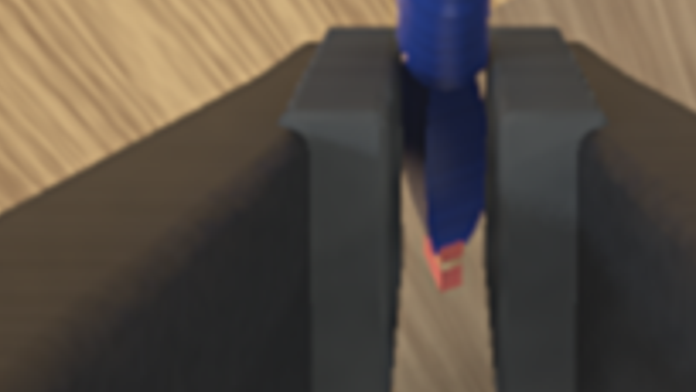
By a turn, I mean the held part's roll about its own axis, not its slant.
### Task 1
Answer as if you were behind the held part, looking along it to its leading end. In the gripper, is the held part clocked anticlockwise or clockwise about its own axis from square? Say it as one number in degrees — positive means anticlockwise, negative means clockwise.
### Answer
21

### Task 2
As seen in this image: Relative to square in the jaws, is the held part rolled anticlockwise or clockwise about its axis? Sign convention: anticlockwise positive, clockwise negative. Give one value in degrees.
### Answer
21

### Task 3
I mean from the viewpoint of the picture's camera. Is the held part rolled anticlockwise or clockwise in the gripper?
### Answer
Anticlockwise
